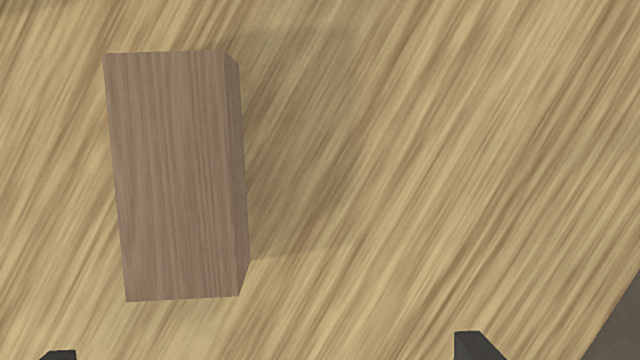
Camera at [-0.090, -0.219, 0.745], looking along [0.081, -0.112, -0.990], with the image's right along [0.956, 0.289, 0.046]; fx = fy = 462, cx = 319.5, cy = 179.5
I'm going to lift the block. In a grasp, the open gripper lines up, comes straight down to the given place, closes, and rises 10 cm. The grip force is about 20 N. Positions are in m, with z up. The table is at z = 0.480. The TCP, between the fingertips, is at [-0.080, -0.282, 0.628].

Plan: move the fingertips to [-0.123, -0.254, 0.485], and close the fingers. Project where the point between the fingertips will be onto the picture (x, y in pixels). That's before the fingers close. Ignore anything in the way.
[224, 161]

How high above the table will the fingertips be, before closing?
0.005 m

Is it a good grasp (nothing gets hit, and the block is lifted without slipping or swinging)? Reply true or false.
true
